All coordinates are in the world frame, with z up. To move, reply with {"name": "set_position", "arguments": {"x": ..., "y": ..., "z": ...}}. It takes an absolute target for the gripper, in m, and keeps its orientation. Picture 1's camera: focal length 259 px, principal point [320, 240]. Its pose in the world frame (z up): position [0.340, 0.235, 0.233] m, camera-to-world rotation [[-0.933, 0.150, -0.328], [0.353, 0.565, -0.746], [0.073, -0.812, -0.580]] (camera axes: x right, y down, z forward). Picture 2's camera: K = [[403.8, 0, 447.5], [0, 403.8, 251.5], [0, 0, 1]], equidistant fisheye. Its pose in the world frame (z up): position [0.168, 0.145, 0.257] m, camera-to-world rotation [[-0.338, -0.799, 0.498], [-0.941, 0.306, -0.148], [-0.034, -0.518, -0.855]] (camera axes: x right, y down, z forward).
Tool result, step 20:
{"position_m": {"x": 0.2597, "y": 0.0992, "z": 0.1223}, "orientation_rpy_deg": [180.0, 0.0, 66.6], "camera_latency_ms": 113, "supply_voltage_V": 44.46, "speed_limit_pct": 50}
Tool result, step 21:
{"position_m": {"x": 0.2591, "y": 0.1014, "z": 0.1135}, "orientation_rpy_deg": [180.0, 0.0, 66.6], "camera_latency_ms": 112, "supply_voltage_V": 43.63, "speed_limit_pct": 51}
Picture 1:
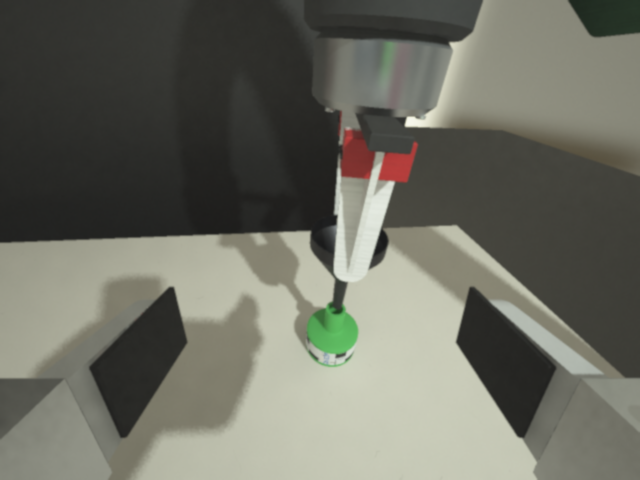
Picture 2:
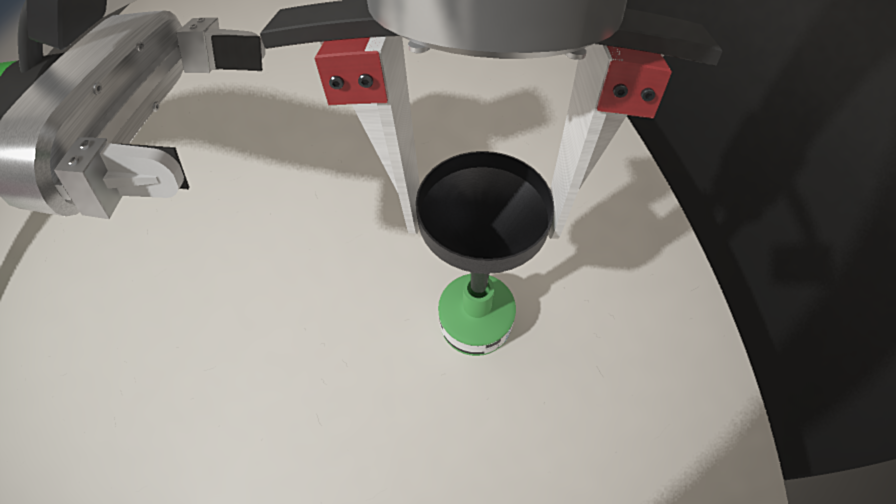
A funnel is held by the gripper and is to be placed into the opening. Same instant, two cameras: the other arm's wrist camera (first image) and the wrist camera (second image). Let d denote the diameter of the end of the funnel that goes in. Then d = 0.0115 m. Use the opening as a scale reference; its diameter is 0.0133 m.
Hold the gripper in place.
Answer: {"name": "set_position", "arguments": {"x": 0.2591, "y": 0.1014, "z": 0.1135}}
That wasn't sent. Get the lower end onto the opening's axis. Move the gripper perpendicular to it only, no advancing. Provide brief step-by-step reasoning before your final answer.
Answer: Now at {"x": 0.2591, "y": 0.1014, "z": 0.1135}
Move by {"x": 0.0006, "y": -0.0003, "z": 0.0000}
x: 0.2591 + 0.0006 = 0.2597
y: 0.1014 - 0.0003 = 0.1011
z: 0.1135 + 0.0000 = 0.1135
So: {"name": "set_position", "arguments": {"x": 0.2597, "y": 0.1011, "z": 0.1135}}
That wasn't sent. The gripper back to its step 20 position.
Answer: {"name": "set_position", "arguments": {"x": 0.2597, "y": 0.0992, "z": 0.1223}}
